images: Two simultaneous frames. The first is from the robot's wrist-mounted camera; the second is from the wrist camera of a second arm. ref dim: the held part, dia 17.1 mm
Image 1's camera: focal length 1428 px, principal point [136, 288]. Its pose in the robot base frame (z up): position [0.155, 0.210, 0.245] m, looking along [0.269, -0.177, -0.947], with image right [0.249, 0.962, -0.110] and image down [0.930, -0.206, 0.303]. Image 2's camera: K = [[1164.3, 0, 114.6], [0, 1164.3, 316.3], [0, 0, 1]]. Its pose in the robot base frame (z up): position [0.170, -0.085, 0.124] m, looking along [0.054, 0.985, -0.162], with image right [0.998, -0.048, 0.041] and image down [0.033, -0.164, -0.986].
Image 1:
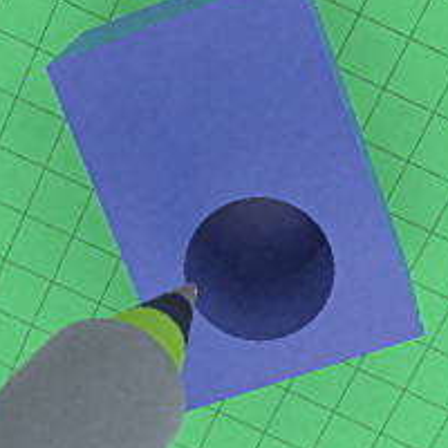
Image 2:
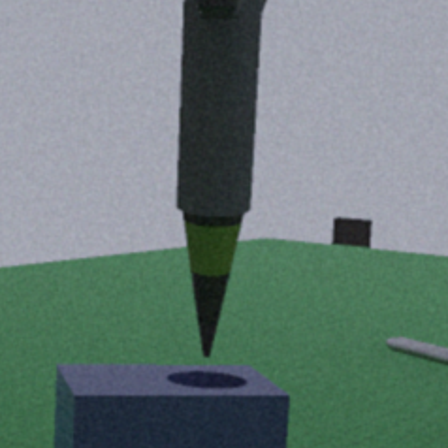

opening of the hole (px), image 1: [258, 270]
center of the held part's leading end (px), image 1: [190, 289]
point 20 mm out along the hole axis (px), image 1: [254, 319]
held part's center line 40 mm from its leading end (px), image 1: [96, 407]
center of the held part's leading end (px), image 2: [206, 356]
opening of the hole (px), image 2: [206, 379]
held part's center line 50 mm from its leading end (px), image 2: [216, 147]
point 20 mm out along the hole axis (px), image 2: [211, 299]
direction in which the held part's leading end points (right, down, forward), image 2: [-0.02, 0.94, 0.33]
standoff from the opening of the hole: 7.5 mm
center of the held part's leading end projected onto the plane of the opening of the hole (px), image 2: [204, 387]
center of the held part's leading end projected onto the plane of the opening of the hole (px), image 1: [194, 272]
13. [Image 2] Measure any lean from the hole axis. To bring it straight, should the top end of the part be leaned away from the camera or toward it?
Lean it 10 degrees away from the camera.
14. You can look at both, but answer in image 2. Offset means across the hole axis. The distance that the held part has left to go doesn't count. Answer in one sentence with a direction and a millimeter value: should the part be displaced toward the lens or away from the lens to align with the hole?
It should be displaced 8.5 mm away from the lens.
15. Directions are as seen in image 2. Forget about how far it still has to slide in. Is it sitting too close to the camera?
Yes
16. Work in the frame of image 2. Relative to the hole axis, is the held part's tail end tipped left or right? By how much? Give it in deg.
0°
